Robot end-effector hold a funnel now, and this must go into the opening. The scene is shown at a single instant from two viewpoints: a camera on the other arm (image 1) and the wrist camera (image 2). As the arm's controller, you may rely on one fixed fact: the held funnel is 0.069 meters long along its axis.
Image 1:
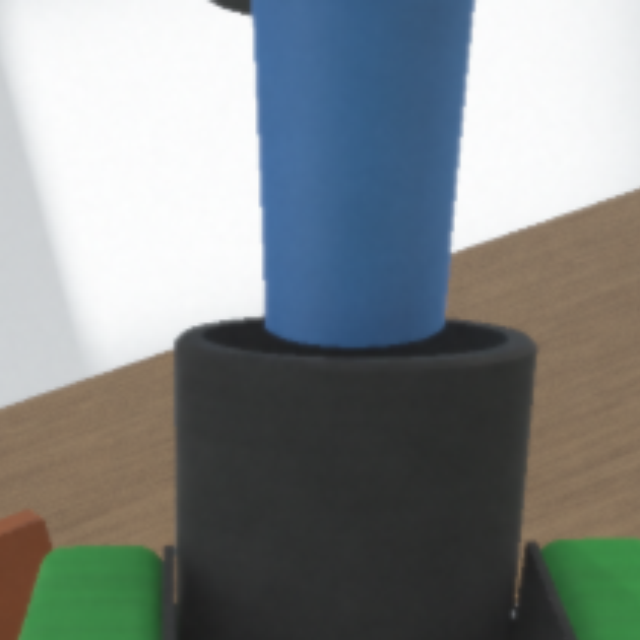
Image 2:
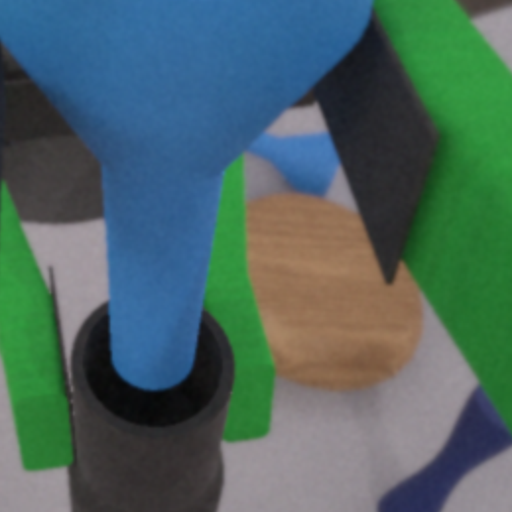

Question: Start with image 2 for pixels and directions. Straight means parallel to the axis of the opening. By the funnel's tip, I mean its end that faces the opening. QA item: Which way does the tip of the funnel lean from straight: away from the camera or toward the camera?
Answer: The tip leans 7° toward the camera.

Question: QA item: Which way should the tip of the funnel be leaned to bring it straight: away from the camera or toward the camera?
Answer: The tip should be leaned 7° away from the camera.
